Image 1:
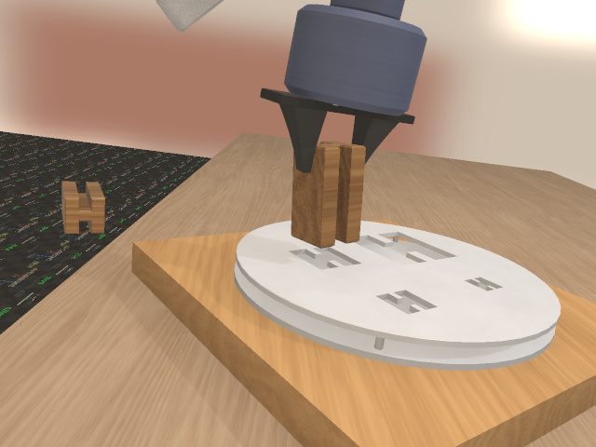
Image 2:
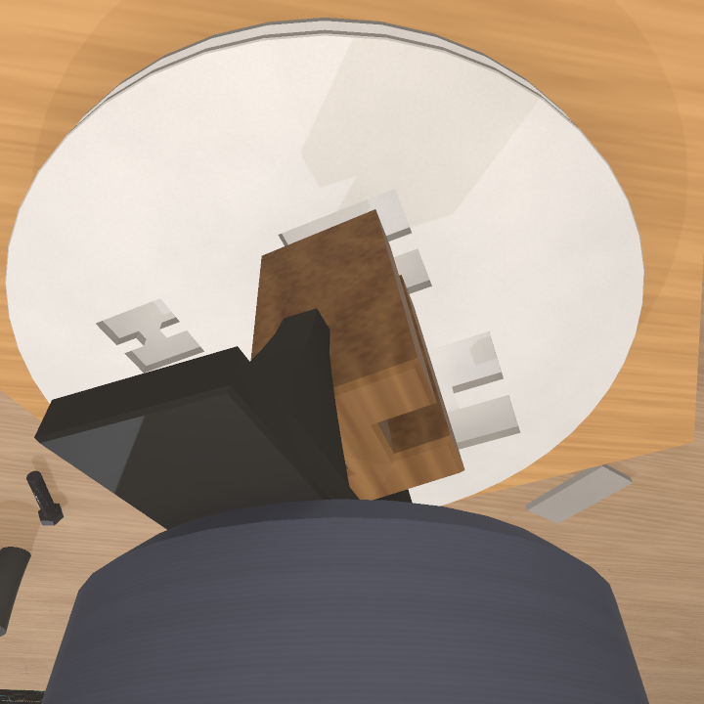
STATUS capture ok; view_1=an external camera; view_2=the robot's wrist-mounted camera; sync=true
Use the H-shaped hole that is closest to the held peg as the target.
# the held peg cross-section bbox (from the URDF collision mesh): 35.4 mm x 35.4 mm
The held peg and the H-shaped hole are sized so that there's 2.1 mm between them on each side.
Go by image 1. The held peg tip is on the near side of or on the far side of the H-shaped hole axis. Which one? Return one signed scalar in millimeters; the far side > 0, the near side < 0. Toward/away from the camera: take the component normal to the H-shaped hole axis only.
-7
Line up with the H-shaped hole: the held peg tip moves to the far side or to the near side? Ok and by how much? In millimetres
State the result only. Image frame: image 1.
Far side, 7 mm
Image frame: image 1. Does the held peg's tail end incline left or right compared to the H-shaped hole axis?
Left
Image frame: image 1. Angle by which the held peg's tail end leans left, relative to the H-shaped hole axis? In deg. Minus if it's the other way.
5
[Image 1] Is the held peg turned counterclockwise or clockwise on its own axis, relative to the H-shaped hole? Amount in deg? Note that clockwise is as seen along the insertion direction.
Clockwise, 1°
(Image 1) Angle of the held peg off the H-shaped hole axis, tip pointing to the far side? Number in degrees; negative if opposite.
-1
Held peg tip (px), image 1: (324, 239)
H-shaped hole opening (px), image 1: (324, 257)
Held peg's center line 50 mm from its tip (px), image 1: (328, 170)
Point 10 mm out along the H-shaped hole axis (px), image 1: (326, 244)
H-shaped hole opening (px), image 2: (358, 261)
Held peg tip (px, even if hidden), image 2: (341, 280)
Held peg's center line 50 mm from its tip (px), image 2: (355, 390)
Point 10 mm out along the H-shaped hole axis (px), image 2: (360, 279)
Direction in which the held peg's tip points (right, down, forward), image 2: [-0.08, -0.62, 0.78]
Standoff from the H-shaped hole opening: 16 mm
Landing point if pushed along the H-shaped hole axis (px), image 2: (339, 251)
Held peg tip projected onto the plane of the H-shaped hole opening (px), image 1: (321, 260)
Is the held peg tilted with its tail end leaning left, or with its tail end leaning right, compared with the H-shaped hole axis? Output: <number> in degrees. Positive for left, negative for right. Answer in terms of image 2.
-3
